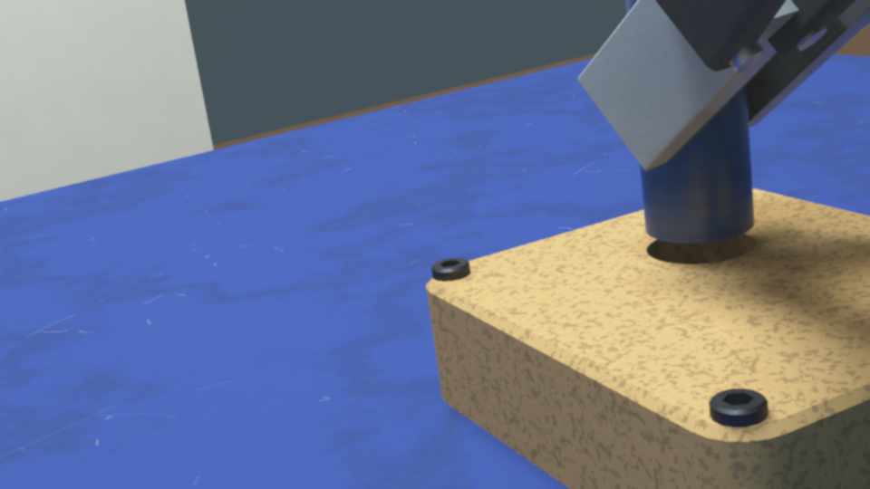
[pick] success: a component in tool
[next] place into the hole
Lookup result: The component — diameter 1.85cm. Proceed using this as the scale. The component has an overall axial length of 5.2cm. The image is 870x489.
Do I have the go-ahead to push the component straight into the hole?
Yes. It's lined up and straight, so slide it straight in.
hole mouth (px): (700, 246)
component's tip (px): (699, 225)
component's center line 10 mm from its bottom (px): (695, 170)
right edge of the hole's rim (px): (756, 242)
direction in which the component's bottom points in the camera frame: [0.13, 0.95, 0.29]
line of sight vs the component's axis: 72°
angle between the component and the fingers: 49°

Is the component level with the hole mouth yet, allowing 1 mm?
no
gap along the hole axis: 0.4 cm
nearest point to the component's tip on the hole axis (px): (699, 225)
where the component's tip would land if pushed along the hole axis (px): (700, 246)
